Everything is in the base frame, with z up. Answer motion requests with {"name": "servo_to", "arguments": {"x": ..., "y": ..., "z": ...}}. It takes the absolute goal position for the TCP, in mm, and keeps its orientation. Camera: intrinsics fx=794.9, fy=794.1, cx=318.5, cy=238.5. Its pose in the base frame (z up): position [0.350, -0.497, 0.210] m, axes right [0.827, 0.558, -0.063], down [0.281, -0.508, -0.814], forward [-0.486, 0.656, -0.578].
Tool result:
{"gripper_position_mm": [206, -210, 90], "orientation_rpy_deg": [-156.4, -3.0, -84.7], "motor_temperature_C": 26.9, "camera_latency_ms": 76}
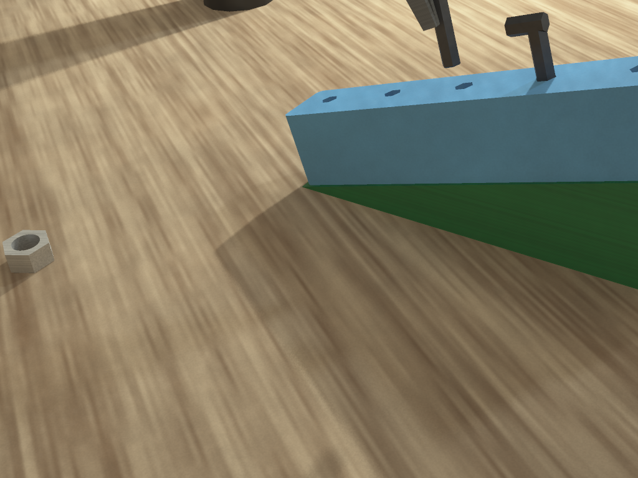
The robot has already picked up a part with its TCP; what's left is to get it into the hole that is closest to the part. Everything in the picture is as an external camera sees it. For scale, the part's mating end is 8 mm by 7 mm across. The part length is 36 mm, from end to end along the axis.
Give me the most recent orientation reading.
[-156.4, -3.0, -84.7]
